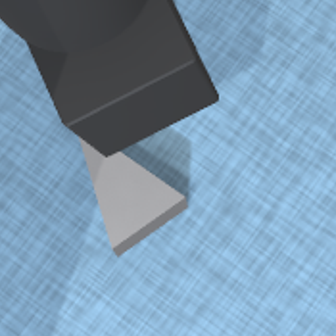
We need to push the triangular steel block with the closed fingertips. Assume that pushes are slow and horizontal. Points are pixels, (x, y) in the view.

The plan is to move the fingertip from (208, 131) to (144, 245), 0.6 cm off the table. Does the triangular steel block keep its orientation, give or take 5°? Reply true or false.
false

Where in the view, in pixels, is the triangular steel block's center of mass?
(126, 193)
